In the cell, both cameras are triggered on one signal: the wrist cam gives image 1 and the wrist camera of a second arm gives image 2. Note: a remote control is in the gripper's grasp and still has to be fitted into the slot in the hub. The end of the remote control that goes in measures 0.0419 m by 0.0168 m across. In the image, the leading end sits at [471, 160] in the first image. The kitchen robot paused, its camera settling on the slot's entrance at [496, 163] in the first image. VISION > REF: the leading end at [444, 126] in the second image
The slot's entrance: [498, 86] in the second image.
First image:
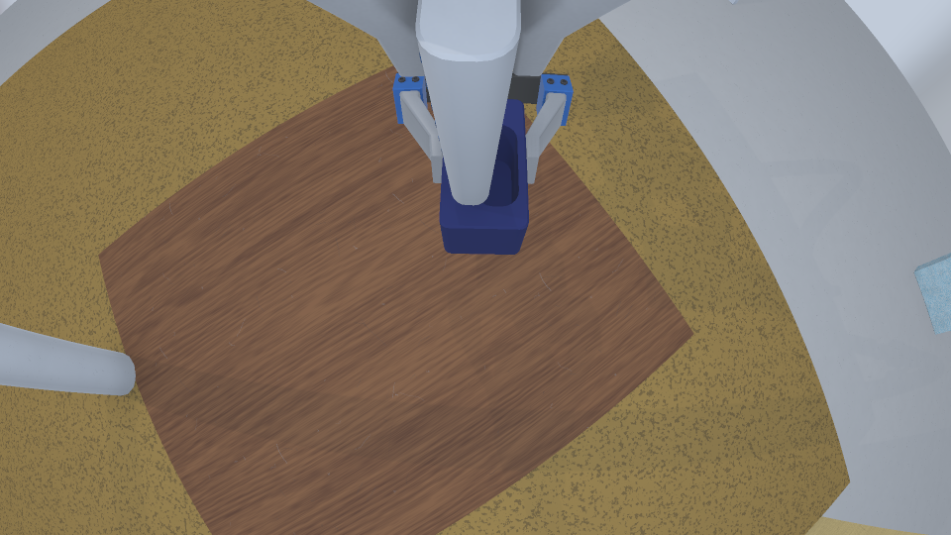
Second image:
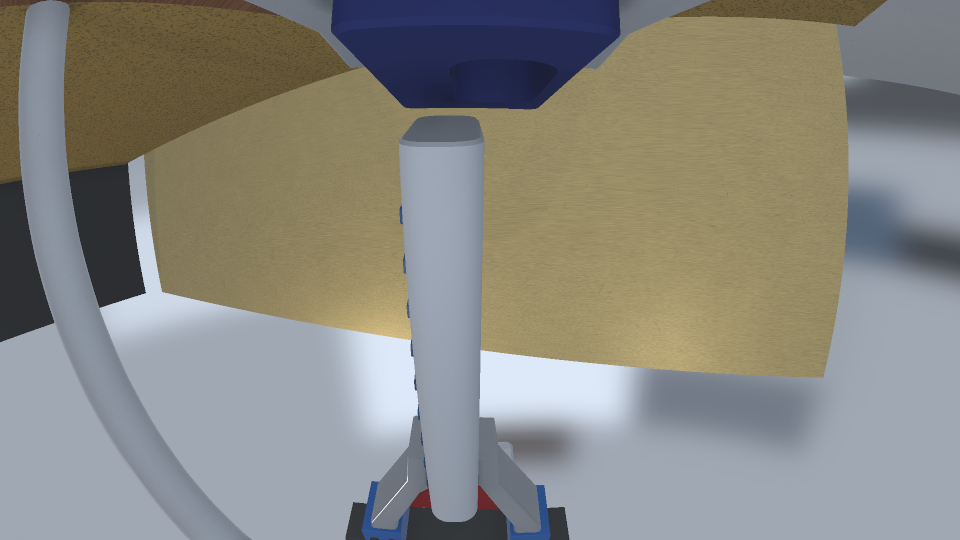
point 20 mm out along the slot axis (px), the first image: [499, 139]
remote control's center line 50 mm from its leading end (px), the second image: [447, 313]
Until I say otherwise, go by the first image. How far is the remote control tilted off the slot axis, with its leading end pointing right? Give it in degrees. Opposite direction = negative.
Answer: -1
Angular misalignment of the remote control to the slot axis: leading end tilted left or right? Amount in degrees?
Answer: left, 1°
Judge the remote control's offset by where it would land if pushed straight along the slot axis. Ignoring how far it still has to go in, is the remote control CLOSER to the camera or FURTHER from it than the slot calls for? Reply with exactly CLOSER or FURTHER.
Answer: CLOSER
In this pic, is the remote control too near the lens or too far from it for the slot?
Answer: Too near
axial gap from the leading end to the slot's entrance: 8.7 mm
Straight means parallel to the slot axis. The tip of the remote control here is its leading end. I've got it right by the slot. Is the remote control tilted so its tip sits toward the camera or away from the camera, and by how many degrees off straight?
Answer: Tip away from the camera, 15°
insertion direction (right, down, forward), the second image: [0.01, -0.98, -0.22]
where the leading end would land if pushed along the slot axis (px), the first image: [471, 169]
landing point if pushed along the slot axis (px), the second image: [444, 89]
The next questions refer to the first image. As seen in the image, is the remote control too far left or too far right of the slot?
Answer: Too far left
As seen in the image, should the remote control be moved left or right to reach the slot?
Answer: Right
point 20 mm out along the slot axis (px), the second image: [497, 175]
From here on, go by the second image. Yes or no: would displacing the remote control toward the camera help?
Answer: Yes
